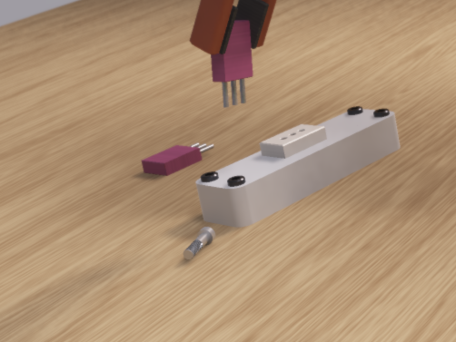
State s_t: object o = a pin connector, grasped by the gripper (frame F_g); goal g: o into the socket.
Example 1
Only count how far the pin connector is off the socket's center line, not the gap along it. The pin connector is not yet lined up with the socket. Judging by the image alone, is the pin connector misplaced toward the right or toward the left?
Toward the left

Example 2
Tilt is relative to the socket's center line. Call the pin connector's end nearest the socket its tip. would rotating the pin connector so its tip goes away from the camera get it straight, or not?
yes

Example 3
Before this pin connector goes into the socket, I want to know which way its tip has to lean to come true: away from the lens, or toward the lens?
Away from the lens

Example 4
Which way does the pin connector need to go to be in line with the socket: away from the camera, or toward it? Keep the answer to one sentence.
It needs to go away from the camera.

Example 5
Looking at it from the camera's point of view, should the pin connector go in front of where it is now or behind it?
behind

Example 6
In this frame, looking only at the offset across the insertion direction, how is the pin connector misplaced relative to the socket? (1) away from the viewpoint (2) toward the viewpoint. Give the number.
2

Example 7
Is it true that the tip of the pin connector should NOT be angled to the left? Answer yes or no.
yes
